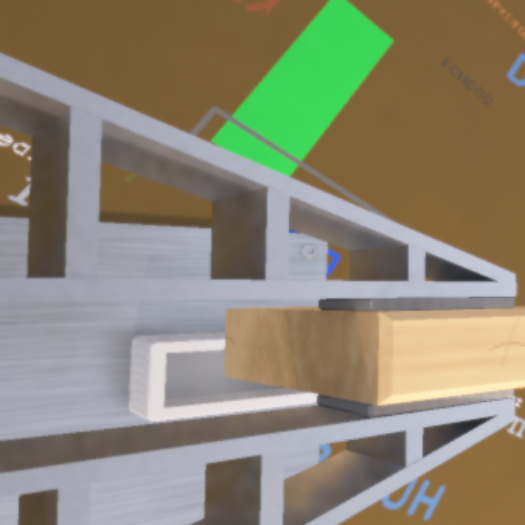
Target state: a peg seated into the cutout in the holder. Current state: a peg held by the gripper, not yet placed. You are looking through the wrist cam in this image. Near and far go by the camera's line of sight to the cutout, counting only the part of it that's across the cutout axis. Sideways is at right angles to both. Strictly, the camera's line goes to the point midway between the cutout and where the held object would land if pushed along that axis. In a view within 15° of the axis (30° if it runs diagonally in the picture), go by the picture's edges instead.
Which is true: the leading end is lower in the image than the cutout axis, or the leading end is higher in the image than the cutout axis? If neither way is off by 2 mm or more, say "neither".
higher
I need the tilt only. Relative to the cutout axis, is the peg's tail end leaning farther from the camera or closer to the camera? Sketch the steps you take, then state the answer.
Leading end at (319,337)
50 mm back along its center line: (454,347)
If it were straight, that would be at (459,363)
The difference has a component of 10.5 px closer to the camera
At about 5.99 px/mm, that's 10.5 / 5.99 = 1.8 mm
Its tail end leans asin(1.8 / 50) = 2° that way, so its leading end points farther from the camera
Final answer: closer
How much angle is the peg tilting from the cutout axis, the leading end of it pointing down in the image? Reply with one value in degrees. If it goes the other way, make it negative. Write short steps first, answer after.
Leading end at (319,337)
50 mm back along its center line: (454,347)
If it were straight, that would be at (459,363)
The difference has a component of 14.0 px up in the image
At about 6.66 px/mm, that's 14.0 / 6.66 = 2.1 mm
Its tail end leans asin(2.1 / 50) = 2° that way, so its leading end points down in the image
Final answer: 2
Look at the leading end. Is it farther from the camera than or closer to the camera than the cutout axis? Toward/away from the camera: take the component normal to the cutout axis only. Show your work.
Leading end at (319,337), cutout at (242,374)
Gap along the axis ≈ 81.9 mm
Pushed straight in, it lands at (183,311)
Its miss has a component of 82.1 px closer to the camera
Scale that way ≈ 4.4 px/mm
Offset = 82.1 / 4.4 = 18.7 mm
Final answer: closer
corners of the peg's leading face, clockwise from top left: (231,314), (395,310), (394,356), (230,368)
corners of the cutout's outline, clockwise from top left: (166,352), (310,344), (308,392), (163,408)
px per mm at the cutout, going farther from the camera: 4.1
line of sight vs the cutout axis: 19°
